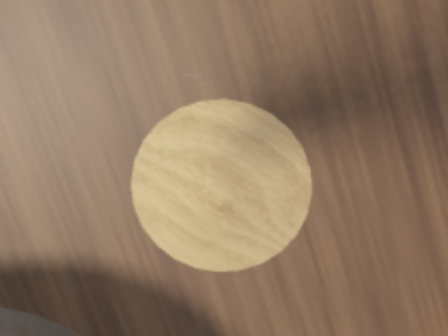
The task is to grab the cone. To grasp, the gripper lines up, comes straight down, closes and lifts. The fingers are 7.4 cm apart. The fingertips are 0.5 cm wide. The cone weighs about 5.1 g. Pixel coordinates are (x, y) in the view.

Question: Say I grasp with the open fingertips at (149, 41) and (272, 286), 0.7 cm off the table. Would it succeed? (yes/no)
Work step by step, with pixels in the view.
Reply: Way in: clear.
The fingers overlap it by 0.6 cm from their tips.
They meet a corner or a slope.
That's too steep for friction to hold.
Answer: no
